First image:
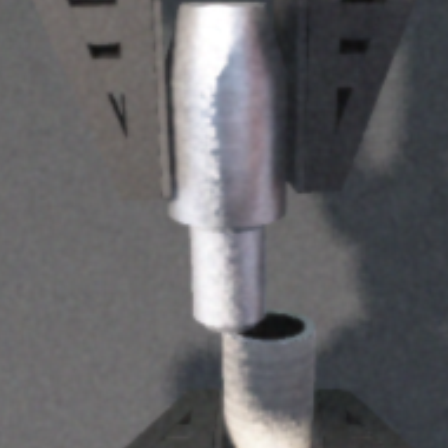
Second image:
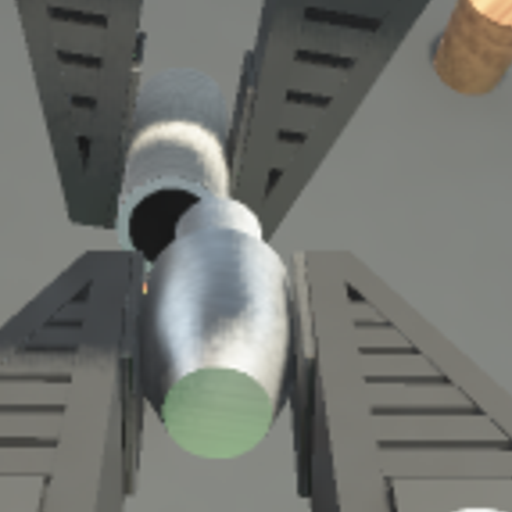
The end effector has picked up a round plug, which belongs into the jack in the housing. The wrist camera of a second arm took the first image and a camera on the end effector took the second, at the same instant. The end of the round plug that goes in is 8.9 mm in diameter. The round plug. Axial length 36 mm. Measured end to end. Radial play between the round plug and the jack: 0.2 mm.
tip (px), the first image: (230,323)
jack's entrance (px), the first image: (268,326)
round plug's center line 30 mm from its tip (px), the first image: (224,63)
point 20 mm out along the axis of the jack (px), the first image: (268,163)
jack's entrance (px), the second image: (171,228)
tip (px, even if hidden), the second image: (218,232)
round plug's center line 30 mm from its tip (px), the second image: (217,378)
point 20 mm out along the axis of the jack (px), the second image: (165,317)
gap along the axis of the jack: 0.0007 m
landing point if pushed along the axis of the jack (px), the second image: (218,229)
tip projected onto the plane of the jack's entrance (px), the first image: (230,328)
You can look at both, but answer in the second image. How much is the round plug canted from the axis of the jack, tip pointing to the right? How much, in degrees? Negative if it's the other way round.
0.0
